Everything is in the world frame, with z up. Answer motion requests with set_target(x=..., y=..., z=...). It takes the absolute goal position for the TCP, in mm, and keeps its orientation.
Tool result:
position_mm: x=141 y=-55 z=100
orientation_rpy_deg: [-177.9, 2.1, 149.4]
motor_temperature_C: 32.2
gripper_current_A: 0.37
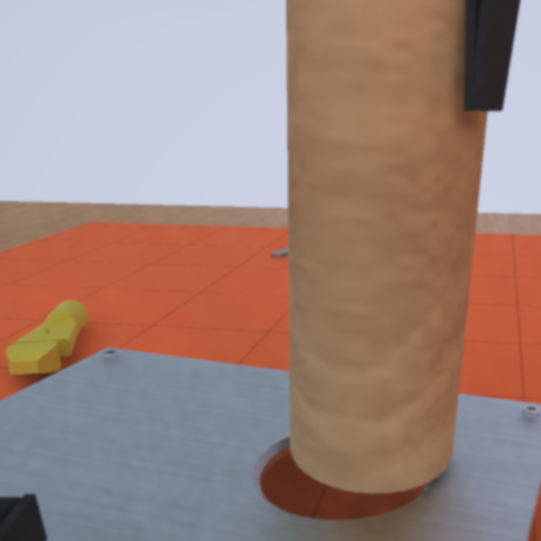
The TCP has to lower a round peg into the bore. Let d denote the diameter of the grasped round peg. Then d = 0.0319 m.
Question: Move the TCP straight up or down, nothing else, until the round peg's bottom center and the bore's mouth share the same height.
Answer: set_target(x=141, y=-55, z=98)
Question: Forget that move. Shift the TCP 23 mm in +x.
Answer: set_target(x=164, y=-55, z=100)
